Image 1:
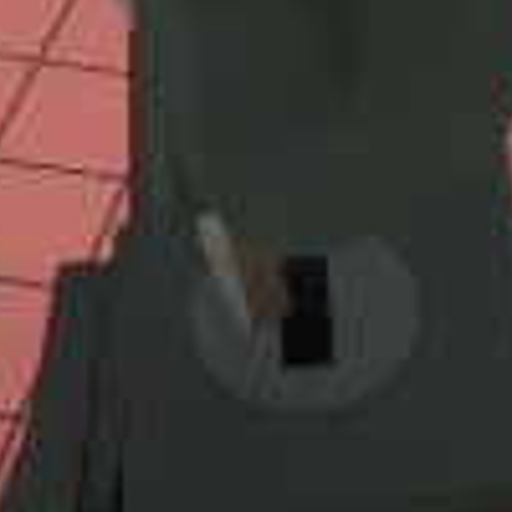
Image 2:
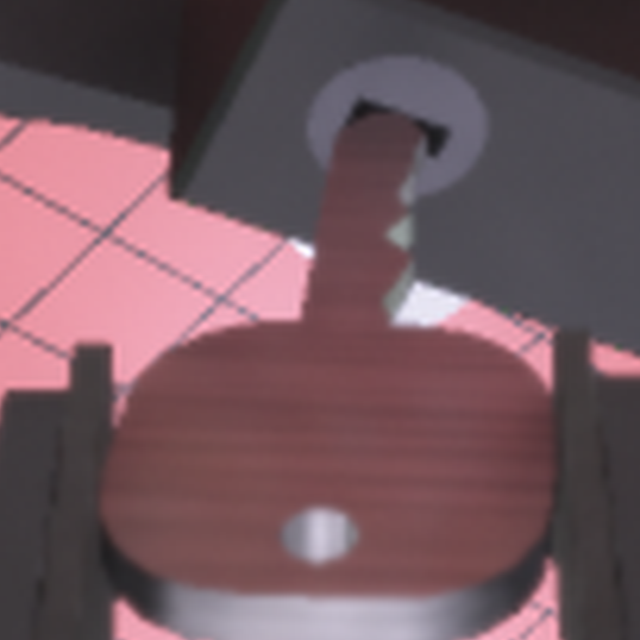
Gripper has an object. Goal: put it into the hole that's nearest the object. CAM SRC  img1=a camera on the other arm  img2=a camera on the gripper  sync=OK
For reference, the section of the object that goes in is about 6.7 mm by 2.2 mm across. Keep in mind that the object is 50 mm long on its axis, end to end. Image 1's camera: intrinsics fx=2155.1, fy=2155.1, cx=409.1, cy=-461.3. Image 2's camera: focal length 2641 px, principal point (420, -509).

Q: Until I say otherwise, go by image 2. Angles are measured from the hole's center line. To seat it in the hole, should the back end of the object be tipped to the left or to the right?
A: right
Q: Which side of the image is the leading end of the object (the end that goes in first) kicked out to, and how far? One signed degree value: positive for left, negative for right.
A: -5.1°
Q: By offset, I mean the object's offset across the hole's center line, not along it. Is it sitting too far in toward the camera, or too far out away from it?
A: Too far in toward the camera
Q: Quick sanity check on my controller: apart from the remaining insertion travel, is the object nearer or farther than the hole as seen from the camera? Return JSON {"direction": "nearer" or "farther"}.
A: {"direction": "nearer"}
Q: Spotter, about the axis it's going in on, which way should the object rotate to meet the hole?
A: Clockwise
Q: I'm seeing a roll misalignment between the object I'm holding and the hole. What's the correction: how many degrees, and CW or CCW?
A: 25.1° CW
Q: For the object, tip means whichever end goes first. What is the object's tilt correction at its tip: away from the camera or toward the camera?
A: The tip needs 9.9° toward the camera.
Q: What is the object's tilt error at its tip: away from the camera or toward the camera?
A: The tip is off by 9.9° away from the camera.
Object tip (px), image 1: (251, 298)
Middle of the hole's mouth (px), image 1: (304, 311)
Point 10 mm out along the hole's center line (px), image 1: (301, 191)
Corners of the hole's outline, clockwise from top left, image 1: (275, 258), (326, 254), (335, 366), (282, 370)
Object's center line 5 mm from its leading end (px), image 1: (237, 251)
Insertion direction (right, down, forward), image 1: [-0.01, 0.83, 0.55]
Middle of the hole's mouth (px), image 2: (397, 127)
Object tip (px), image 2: (388, 126)
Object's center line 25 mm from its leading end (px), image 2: (355, 336)
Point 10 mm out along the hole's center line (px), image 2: (399, 224)
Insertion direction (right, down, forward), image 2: [-0.02, -0.43, 0.90]
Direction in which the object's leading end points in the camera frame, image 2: [0.07, -0.27, 0.96]
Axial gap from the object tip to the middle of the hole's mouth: 4.2 mm
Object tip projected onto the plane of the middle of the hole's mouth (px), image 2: (388, 88)
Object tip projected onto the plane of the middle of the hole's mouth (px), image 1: (254, 347)
